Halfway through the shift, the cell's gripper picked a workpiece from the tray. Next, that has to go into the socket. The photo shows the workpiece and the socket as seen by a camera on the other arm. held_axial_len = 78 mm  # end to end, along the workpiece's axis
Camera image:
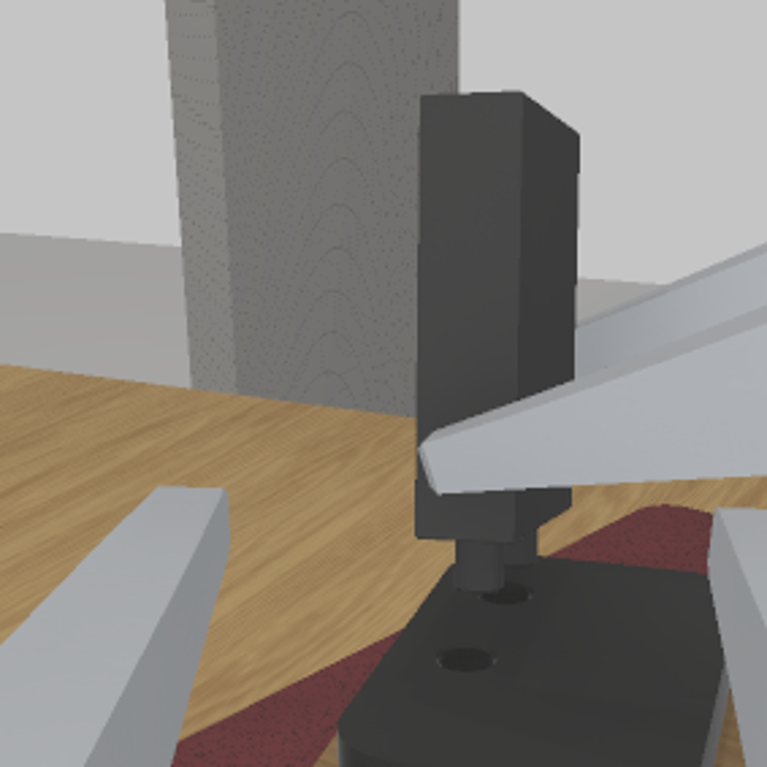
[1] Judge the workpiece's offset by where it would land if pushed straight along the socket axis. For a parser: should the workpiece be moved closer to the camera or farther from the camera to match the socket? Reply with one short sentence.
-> It should be moved closer to the camera.
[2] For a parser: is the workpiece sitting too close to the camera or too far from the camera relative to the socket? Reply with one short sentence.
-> It is too far from the camera.
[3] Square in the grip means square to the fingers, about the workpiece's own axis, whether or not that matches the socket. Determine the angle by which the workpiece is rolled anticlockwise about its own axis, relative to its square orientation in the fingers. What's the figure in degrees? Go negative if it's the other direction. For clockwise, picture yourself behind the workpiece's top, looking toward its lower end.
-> 0
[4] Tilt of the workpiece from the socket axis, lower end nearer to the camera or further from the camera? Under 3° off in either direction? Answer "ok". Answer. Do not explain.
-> Nearer
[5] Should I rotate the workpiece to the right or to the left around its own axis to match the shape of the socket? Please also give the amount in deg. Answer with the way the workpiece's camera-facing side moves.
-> 0°
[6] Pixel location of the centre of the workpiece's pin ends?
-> (498,576)
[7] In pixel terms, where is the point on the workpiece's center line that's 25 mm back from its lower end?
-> (500,432)
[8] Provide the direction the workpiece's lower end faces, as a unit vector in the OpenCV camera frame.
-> [-0.01, 0.99, 0.12]
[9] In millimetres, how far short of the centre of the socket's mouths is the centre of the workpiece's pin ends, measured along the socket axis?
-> 5.9 mm
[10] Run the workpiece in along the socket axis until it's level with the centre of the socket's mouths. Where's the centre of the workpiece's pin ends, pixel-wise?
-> (498,607)
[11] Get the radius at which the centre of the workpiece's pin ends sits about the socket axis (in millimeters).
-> 7.0
